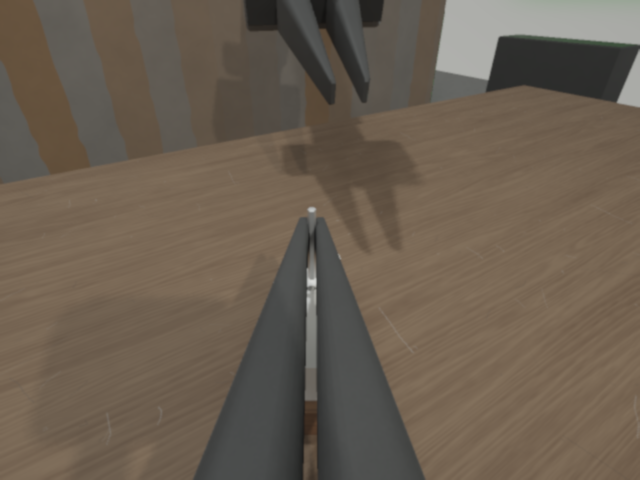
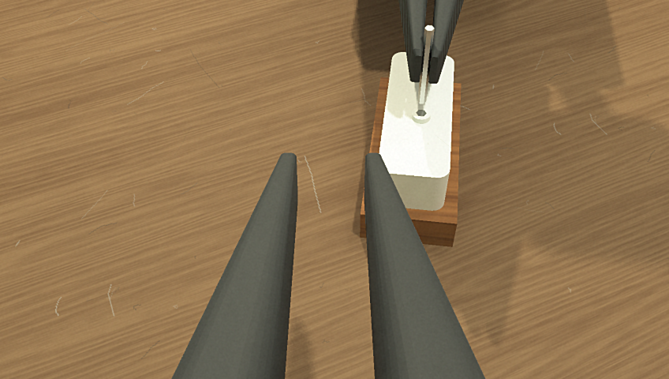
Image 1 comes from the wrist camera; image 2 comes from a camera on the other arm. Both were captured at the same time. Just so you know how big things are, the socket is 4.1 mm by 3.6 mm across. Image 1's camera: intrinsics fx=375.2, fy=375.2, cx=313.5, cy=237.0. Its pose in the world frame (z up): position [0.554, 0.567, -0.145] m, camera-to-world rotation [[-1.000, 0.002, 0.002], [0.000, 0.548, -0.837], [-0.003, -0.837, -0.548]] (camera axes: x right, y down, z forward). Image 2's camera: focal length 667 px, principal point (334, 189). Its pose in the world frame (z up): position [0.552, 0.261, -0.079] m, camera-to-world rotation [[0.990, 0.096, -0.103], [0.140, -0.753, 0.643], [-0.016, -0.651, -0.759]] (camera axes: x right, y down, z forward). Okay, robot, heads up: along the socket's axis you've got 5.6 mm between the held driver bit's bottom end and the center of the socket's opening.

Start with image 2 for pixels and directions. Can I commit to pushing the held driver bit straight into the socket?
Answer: Yes. It's lined up and straight, so slide it straight in.
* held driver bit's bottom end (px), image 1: (312, 278)
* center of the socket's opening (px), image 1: (311, 288)
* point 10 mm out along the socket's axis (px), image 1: (311, 269)
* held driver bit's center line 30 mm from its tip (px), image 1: (311, 214)
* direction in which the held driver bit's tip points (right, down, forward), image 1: [0.00, 0.84, 0.55]
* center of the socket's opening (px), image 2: (421, 113)
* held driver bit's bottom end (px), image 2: (421, 101)
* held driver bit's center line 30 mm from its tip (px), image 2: (428, 33)
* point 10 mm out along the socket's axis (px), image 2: (423, 92)
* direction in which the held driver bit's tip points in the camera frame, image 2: [0.02, 0.65, 0.76]
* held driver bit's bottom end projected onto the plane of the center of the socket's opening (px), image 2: (420, 112)
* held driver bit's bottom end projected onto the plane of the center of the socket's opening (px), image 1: (312, 288)
